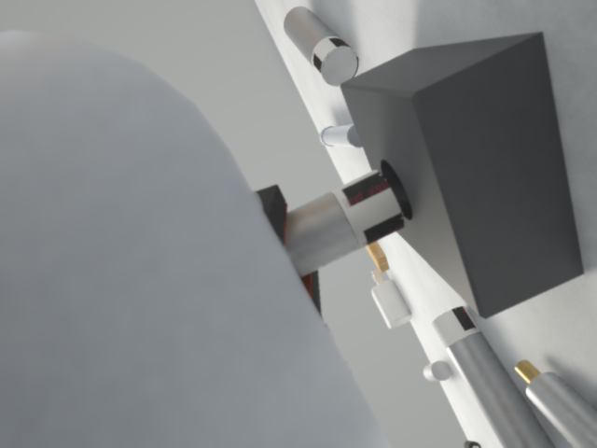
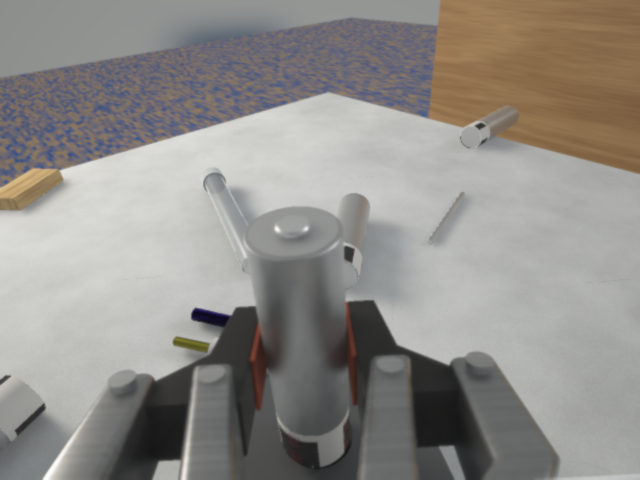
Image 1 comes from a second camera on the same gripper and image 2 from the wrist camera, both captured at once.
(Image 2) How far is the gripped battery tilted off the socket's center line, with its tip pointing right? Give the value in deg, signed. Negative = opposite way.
0.9
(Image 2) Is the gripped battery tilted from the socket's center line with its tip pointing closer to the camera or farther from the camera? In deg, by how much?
0.0 deg
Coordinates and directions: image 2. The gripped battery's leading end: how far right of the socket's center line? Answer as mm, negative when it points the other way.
-0.6
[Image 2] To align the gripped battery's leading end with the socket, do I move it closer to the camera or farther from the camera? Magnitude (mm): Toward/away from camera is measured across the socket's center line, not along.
1.7 mm farther
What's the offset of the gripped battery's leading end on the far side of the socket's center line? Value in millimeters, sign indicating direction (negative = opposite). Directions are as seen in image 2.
-1.7
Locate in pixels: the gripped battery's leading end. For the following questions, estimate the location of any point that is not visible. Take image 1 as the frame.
(389, 198)
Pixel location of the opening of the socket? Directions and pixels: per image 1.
(395, 190)
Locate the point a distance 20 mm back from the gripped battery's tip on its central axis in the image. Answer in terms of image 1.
(325, 229)
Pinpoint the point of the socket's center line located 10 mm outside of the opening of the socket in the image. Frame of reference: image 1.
(363, 205)
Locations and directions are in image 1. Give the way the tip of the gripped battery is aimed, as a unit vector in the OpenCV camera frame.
[0.90, -0.44, -0.04]
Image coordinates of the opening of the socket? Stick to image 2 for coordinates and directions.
(317, 433)
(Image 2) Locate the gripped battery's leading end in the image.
(315, 434)
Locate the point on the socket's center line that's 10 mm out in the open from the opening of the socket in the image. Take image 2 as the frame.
(316, 411)
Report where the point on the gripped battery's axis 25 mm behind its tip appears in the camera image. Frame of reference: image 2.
(309, 372)
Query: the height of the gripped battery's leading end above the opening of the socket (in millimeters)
2.8
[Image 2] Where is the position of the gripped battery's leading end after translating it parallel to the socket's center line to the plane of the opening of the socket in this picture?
(316, 440)
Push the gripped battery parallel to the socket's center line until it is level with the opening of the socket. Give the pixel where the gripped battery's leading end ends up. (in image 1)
(398, 194)
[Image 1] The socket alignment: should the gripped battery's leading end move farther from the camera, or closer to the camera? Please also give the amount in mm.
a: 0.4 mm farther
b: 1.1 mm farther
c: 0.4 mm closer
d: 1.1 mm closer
b
